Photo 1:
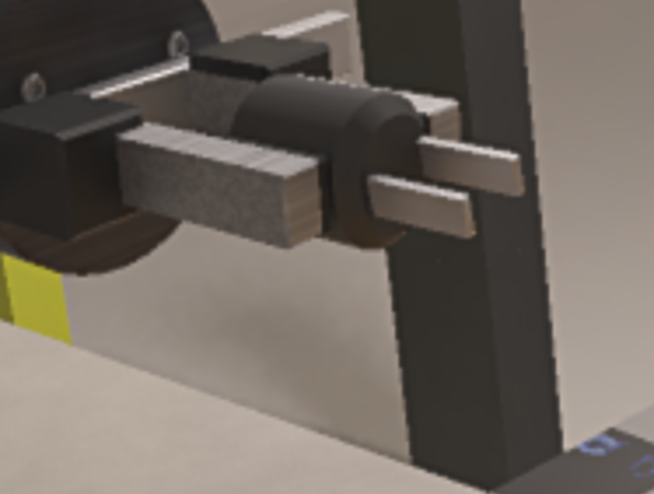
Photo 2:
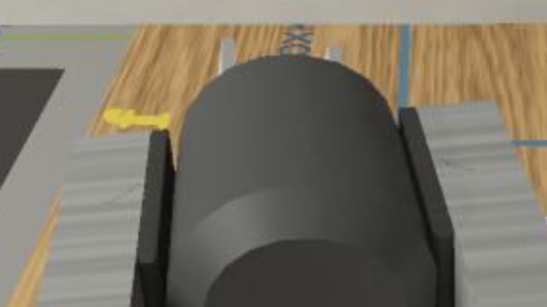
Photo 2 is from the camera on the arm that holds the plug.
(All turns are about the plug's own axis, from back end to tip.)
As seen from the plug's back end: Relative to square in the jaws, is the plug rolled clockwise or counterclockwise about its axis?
Clockwise
